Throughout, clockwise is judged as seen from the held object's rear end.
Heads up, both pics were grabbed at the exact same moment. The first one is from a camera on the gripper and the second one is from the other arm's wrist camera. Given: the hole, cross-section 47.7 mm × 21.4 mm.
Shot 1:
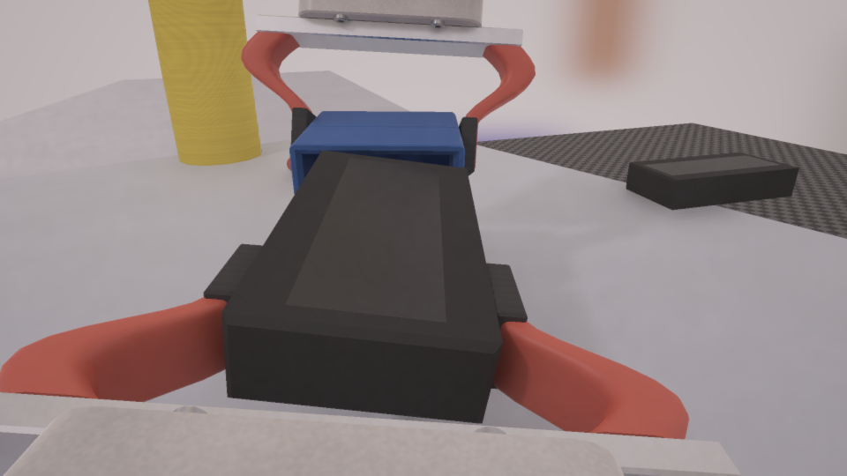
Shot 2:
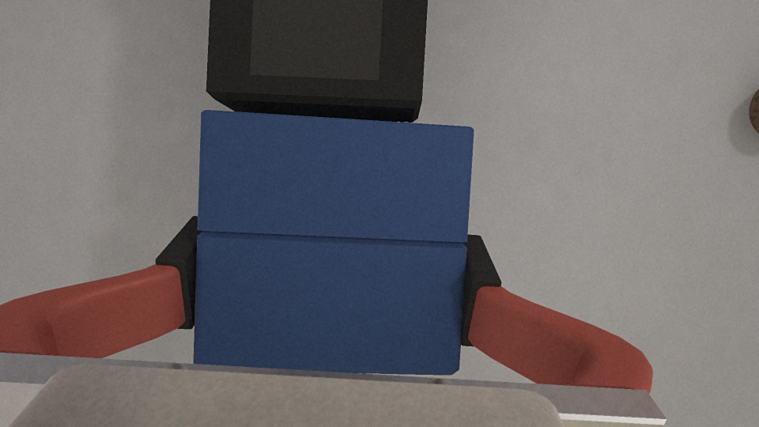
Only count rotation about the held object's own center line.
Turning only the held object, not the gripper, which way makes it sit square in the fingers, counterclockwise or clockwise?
Counterclockwise

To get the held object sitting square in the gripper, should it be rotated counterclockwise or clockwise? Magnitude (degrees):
Counterclockwise, 2°
